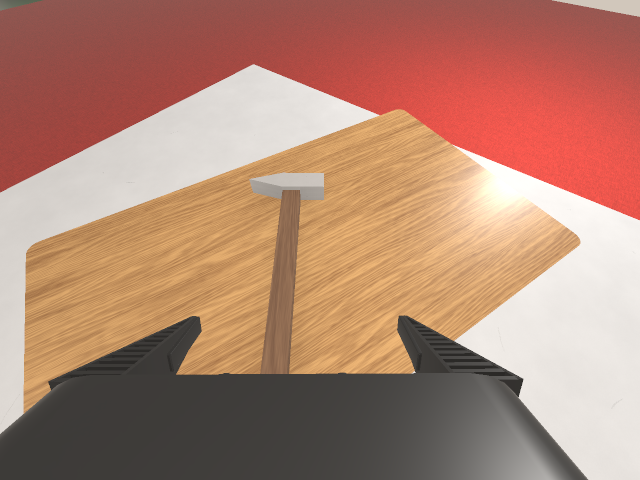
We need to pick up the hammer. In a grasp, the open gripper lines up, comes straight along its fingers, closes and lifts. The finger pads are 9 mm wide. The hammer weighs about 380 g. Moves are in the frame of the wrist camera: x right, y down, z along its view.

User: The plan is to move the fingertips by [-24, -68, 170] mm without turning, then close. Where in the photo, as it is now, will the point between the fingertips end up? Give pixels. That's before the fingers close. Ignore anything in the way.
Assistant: [290, 219]

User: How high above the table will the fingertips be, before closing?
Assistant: 10 mm

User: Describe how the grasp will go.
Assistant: It's held firmly, and lifts cleanly.

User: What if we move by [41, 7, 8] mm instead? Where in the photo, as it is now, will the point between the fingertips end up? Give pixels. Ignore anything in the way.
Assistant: [373, 330]

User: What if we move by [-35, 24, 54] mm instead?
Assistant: [257, 332]

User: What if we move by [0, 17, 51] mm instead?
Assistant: [305, 323]

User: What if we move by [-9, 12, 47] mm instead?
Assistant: [291, 319]
